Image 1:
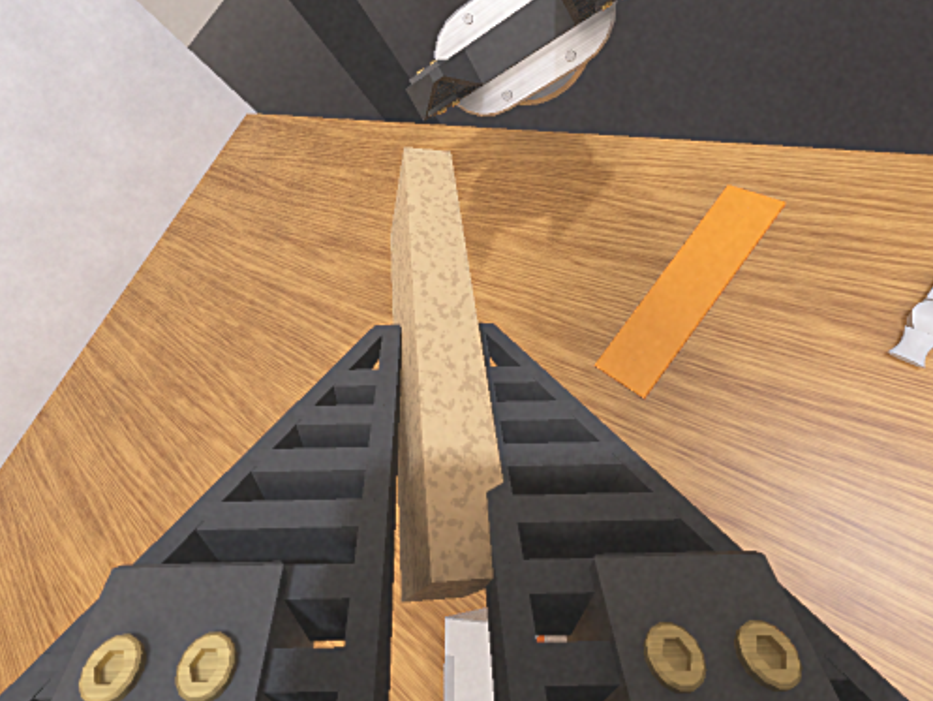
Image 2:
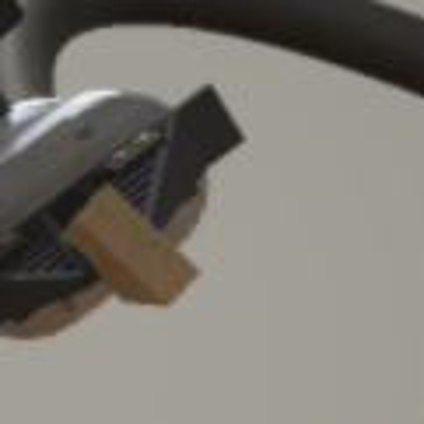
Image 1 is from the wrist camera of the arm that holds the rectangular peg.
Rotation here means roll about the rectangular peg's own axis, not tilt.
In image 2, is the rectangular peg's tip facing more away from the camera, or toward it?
toward
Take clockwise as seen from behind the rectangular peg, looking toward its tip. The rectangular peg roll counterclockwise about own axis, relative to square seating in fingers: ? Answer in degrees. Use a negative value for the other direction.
-11
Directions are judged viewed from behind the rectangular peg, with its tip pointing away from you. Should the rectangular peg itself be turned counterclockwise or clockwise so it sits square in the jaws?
counterclockwise
